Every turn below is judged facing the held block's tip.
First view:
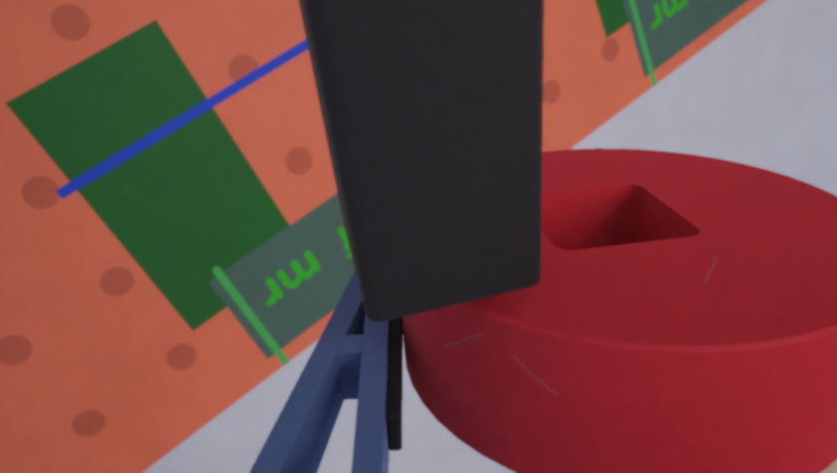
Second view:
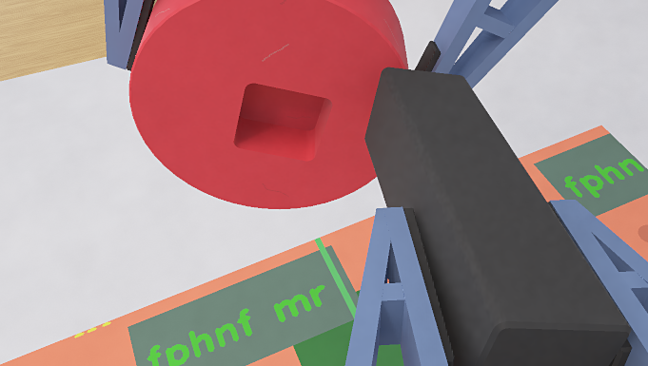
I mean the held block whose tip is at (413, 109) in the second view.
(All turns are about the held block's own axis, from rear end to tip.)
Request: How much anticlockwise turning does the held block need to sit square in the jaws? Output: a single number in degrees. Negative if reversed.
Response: -11

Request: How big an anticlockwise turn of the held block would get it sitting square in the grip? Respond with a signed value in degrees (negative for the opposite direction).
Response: -11

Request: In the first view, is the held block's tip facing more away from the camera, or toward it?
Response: Away
